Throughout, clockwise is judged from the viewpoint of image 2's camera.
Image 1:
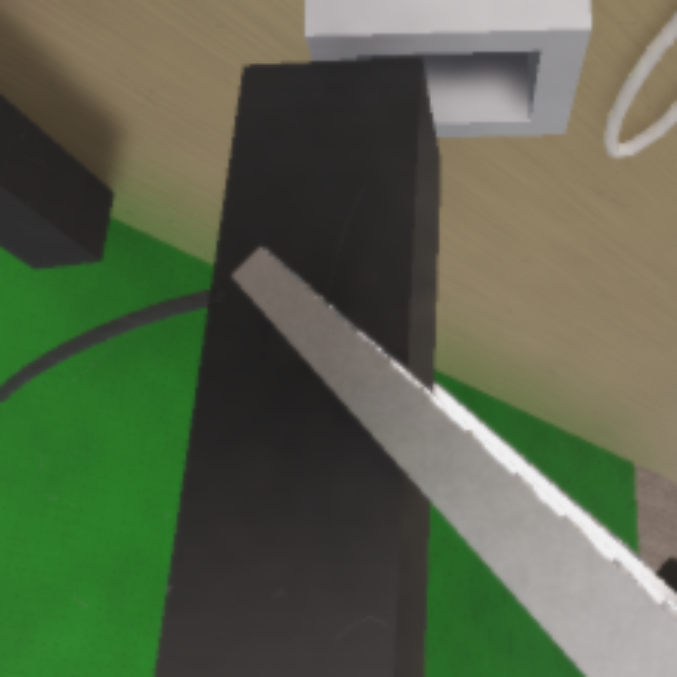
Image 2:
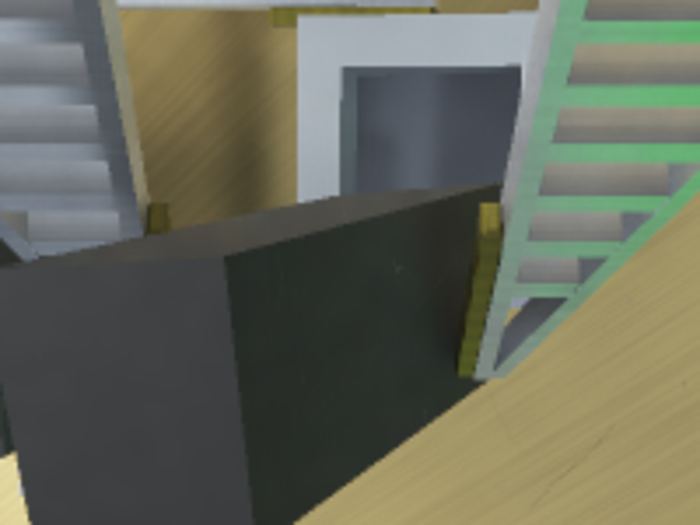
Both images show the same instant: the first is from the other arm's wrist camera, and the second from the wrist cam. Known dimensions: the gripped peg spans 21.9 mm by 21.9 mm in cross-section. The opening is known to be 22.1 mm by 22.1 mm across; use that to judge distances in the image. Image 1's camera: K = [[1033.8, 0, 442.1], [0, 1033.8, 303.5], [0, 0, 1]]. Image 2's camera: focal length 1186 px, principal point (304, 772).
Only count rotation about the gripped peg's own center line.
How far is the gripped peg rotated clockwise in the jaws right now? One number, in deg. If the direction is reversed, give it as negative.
-6

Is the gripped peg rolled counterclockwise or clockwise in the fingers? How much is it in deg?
Counterclockwise, 6°
